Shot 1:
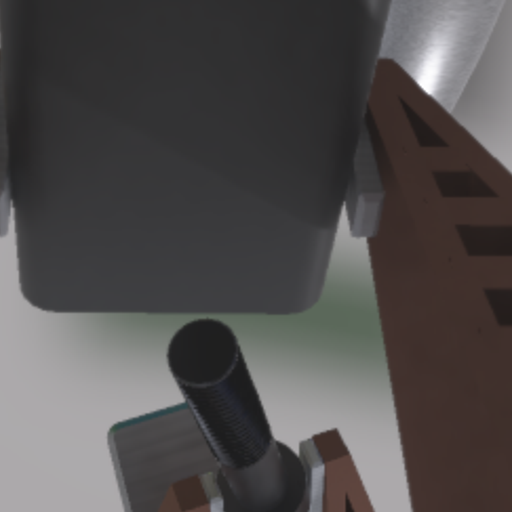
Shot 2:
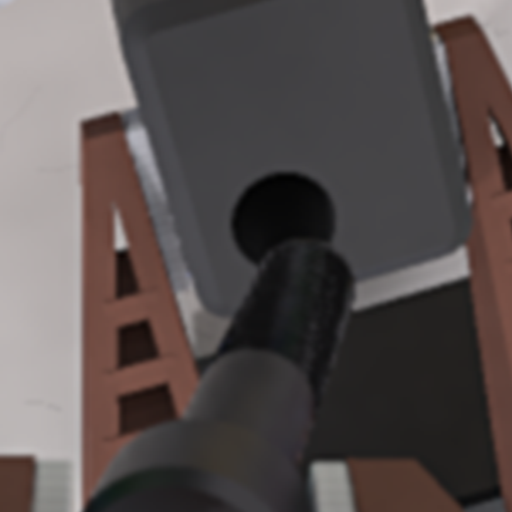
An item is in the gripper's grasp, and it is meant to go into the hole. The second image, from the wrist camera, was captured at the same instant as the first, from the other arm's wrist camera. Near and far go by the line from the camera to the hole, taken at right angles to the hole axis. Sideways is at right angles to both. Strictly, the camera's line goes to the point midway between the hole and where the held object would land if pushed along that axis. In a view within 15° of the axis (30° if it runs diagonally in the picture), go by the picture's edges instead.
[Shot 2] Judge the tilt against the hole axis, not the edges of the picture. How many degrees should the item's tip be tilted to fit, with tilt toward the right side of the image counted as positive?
-14°
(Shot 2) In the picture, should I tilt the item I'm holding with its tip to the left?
Yes
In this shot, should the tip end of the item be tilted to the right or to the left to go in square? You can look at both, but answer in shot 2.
It should be tilted to the left.
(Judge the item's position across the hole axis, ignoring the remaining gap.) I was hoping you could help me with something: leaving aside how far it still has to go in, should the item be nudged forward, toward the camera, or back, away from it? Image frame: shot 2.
back
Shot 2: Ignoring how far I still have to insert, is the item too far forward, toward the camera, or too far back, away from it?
It's too far forward.
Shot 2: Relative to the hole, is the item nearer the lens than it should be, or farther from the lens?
Nearer
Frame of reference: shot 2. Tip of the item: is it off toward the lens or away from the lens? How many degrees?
Away from the lens, 9°
